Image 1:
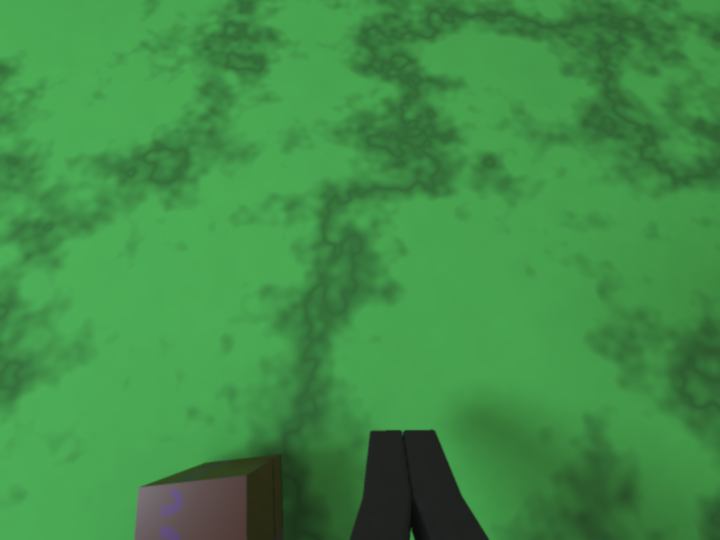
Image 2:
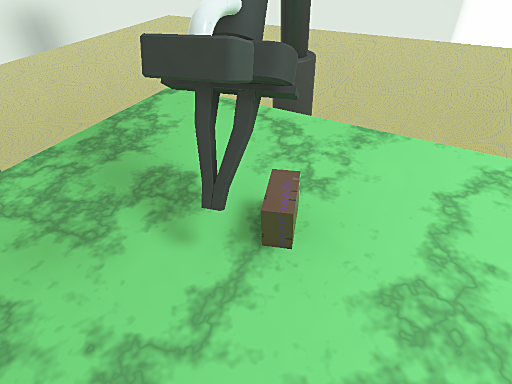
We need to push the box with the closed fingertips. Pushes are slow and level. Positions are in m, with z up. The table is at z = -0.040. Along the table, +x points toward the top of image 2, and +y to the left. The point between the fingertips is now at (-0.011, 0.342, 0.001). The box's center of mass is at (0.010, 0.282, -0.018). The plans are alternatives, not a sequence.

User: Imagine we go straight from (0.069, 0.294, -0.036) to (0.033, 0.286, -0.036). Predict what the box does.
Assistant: It slides along with almost no turn.

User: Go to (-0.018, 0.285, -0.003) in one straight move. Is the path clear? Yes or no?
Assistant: No

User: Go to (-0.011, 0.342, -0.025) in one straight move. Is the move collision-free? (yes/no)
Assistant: yes

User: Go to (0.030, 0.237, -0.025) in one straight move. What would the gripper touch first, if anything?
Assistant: The box
